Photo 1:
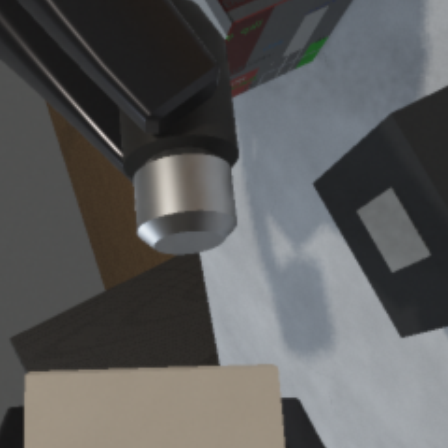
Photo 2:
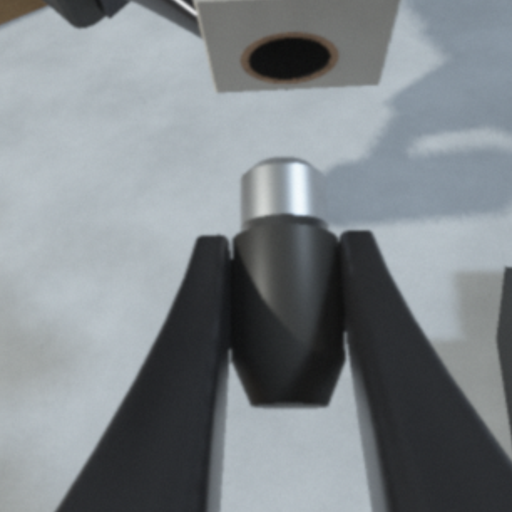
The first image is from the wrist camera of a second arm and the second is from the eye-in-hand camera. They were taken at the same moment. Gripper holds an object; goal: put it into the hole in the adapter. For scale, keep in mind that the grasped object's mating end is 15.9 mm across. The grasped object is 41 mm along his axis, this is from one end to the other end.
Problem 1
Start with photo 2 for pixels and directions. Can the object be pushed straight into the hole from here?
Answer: No. Swing the object's tail end 2 degrees to the far side, pivoting on its tip. Shift the object 2.3 mm right and 2.7 mm to the near side. Then guide it straight in.
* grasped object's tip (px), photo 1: (188, 243)
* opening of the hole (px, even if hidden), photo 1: (177, 383)
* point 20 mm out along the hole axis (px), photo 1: (171, 260)
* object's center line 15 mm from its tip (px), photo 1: (180, 157)
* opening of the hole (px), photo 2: (289, 59)
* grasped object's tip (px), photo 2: (282, 169)
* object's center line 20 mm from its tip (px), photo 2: (285, 275)
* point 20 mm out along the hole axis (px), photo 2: (294, 153)
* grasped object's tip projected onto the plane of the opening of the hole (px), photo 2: (277, 67)
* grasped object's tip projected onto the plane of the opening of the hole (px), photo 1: (195, 381)
